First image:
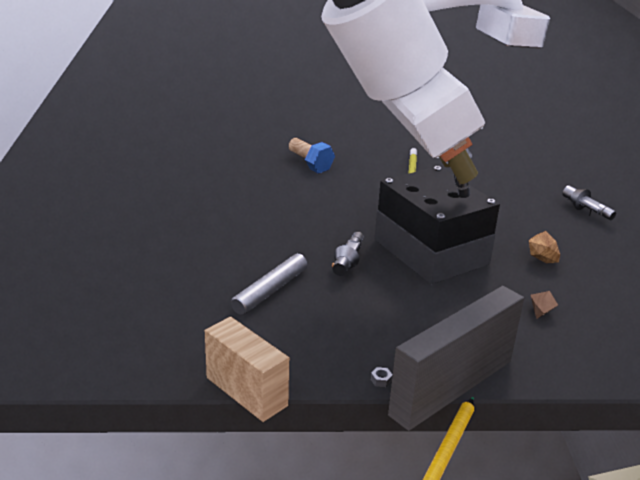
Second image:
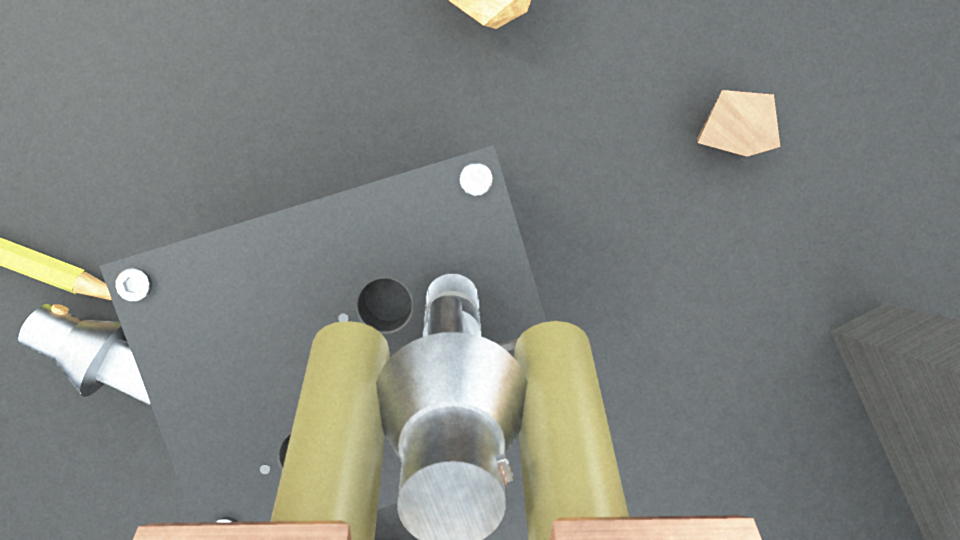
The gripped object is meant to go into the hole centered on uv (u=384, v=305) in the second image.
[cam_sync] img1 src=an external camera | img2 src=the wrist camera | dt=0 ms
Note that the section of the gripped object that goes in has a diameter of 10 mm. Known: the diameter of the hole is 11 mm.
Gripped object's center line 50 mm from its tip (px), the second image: (451, 461)
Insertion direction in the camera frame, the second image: [-0.06, -0.09, 0.99]
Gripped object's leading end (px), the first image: (464, 195)
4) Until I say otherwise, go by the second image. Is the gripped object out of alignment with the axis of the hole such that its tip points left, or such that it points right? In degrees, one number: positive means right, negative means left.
1
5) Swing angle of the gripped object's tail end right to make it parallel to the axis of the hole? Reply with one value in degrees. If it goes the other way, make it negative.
1
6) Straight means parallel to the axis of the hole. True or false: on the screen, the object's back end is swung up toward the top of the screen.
False
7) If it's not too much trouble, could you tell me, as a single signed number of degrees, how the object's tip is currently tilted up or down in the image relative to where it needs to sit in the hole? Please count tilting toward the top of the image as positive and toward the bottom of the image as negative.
+17°
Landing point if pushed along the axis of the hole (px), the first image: (463, 202)
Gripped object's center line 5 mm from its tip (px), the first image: (463, 190)
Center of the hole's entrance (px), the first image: (454, 194)
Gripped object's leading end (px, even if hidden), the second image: (452, 296)
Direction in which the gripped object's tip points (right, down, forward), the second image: [-0.04, -0.38, 0.93]
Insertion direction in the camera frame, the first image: [-0.04, 0.86, 0.52]
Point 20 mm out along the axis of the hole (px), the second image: (374, 322)
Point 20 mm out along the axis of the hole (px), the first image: (457, 173)
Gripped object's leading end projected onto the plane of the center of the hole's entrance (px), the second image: (451, 292)
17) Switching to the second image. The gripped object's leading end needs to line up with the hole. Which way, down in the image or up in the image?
Down
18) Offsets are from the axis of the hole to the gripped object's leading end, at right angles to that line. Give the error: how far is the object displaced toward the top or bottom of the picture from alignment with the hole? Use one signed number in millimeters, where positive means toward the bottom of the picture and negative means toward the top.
-2.6 mm
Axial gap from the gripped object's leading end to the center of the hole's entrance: 6.7 mm
